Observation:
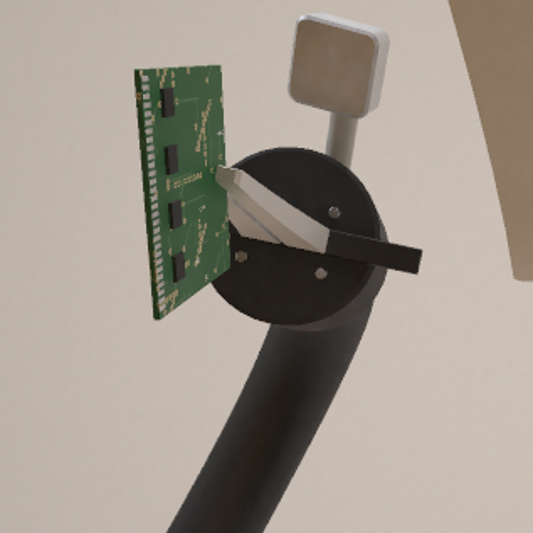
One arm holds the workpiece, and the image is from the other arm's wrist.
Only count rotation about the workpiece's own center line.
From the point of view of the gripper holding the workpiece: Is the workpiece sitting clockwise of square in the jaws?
Yes
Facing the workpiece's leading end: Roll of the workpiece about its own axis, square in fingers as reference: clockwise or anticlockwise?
Anticlockwise
